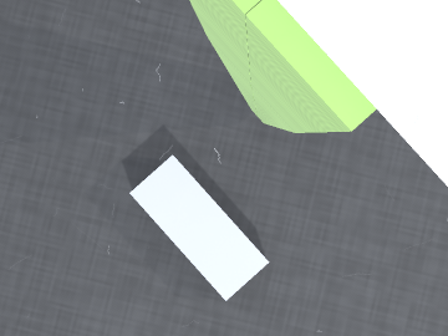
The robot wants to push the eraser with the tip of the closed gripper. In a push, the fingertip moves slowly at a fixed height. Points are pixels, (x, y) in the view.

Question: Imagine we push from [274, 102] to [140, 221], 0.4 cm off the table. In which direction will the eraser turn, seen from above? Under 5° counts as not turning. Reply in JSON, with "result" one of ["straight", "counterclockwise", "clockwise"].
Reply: {"result": "counterclockwise"}
